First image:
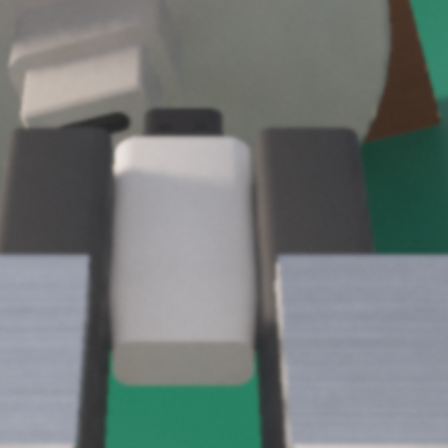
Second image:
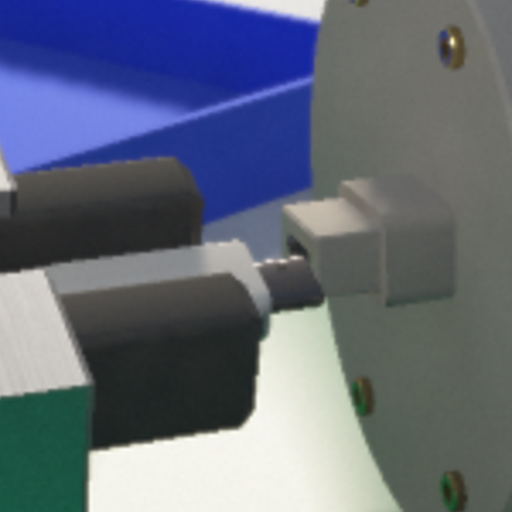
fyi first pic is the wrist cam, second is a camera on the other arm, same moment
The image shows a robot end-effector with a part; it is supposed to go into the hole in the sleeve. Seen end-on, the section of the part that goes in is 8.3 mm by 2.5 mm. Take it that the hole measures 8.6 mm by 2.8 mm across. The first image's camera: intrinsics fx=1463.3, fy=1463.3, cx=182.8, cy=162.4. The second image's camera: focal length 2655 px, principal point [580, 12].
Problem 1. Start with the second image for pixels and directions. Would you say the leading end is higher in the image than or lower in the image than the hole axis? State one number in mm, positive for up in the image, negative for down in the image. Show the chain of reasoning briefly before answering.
Leading end at [313, 281], hole at [298, 252]
Gap along the axis ≈ 1.4 mm
Pushed straight in, it lands at [325, 280]
Its miss has a component of 31.2 px down in the image
Scale that way ≈ 8.52 px/mm
Offset = 31.2 / 8.52 = 3.7 mm
=> -3.7
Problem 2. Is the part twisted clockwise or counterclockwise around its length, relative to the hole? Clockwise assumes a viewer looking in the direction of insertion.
clockwise
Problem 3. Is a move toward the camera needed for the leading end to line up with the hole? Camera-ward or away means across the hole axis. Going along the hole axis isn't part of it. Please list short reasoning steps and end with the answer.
The second image: leading end at [313, 281], hole at [298, 252]
The first image: leading end at [183, 116], hole at [92, 128]
Let g be the gap along the axis, d the offset away from the second image's camera, and s the offset downward in the second image
s ≈ 3.7 mm
In the second image it looks -1.3 mm out along the axis: 0.96 g + 0.29 d = -1.3
In the first image it looks 9.4 mm across the axis (right is positive): -0.73 d + 0.69 s = 9.4
Solving: g = 1.5 mm, d = -9.4 mm
=> no
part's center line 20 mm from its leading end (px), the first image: [183, 249]
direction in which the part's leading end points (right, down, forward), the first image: [0.00, -0.65, 0.76]
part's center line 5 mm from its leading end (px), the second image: [272, 287]
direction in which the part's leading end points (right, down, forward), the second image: [0.91, -0.09, 0.39]
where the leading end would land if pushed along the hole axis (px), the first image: [183, 107]
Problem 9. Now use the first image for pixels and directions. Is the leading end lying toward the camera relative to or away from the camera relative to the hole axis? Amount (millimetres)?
3.4 mm toward
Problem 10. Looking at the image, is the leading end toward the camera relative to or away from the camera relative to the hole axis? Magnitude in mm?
3.4 mm toward
